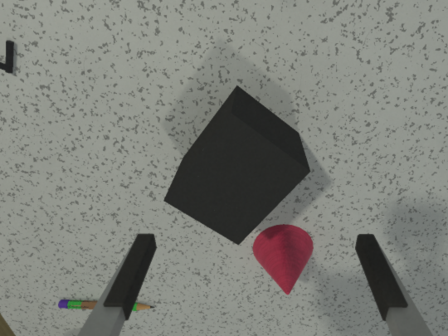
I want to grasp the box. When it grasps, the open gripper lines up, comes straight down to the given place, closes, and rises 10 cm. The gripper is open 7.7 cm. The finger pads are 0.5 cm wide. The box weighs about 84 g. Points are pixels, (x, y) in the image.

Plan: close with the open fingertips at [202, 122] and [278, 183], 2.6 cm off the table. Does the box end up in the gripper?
Yes.
